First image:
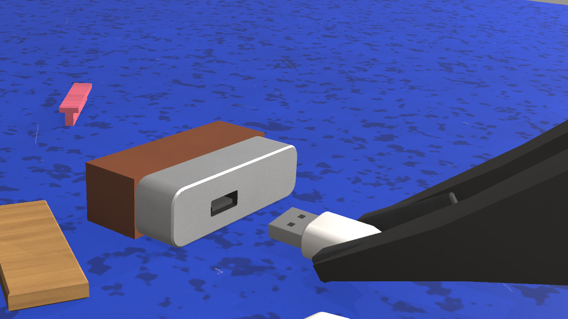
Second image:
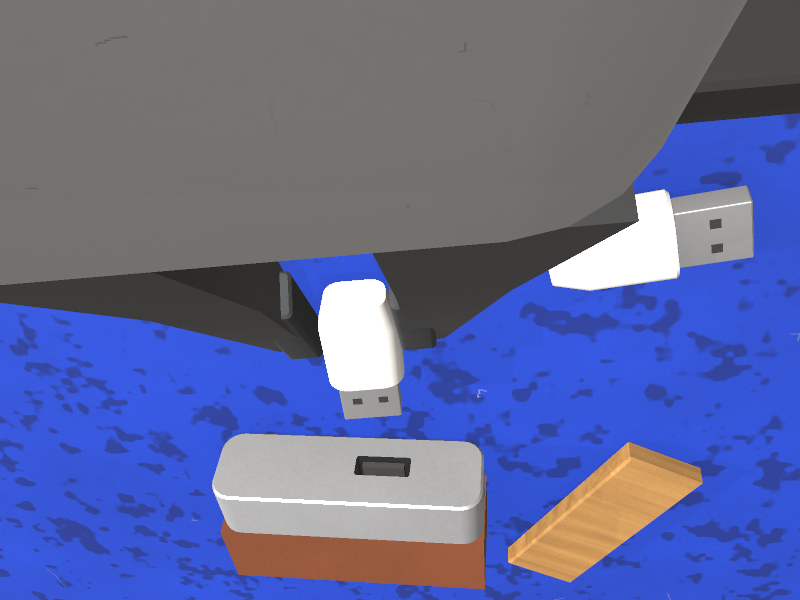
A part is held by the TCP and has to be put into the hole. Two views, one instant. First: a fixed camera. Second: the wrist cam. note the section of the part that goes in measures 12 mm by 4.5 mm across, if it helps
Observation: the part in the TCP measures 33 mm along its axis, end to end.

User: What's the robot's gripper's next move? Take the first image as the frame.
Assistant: Roll the part 8 deg clockwise, as seen from its back end. Then slide it straight in.
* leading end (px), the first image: (280, 221)
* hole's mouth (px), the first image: (224, 203)
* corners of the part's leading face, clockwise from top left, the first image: (267, 223), (292, 206), (292, 219), (268, 237)
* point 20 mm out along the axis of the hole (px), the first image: (278, 221)
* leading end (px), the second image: (373, 409)
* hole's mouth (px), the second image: (382, 466)
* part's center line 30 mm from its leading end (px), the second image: (356, 307)
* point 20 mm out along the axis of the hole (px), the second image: (373, 411)
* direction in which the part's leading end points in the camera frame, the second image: [0.09, 0.73, 0.68]
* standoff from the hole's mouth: 20.9 mm
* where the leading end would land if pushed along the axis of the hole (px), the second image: (383, 467)
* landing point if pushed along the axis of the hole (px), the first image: (224, 202)
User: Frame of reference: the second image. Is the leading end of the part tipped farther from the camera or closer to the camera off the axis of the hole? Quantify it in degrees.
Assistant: 0 deg
